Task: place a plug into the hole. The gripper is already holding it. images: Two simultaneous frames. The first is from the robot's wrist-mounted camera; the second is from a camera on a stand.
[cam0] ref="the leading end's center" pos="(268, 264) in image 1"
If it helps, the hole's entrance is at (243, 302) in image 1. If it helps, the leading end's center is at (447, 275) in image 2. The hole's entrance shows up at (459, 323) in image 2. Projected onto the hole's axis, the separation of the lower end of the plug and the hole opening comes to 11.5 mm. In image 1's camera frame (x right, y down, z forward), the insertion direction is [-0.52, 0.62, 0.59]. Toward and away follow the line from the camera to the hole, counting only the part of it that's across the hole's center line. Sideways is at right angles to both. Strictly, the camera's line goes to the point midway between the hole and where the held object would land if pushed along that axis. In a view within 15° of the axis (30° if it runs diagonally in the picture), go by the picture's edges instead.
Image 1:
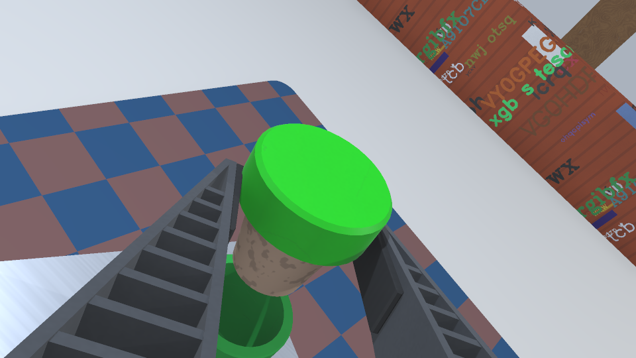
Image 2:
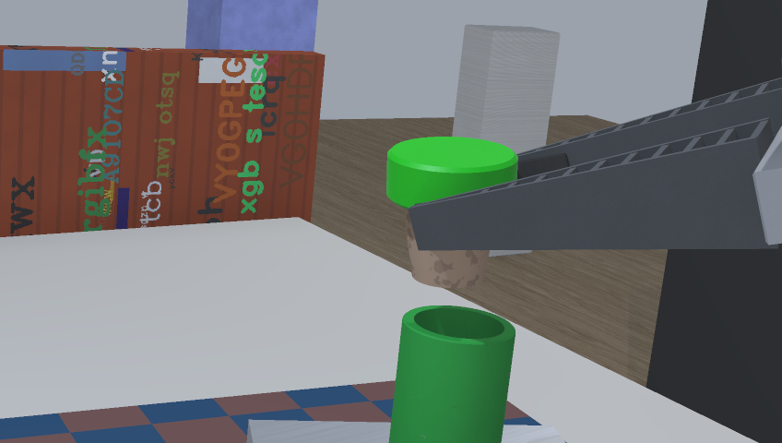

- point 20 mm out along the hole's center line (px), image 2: (468, 246)
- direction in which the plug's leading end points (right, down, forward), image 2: [-0.02, 0.95, 0.31]

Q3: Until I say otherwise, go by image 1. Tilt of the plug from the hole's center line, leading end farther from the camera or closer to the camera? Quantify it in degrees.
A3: closer, 0.4 deg
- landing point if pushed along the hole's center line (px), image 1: (247, 288)

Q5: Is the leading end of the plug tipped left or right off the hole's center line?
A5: right

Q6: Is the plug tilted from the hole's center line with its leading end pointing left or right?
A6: right

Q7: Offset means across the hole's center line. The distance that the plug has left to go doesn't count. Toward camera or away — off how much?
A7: 4 mm away from the camera.

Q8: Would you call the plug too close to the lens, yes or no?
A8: No
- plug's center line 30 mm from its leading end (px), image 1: (324, 178)
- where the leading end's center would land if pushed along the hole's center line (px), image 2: (442, 319)
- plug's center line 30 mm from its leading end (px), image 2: (452, 159)
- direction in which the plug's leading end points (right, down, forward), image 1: [-0.44, 0.69, 0.57]
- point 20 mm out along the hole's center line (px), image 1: (281, 259)

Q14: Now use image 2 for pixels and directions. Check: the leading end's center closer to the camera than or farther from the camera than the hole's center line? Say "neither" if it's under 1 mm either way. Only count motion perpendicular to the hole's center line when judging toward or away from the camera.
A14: farther
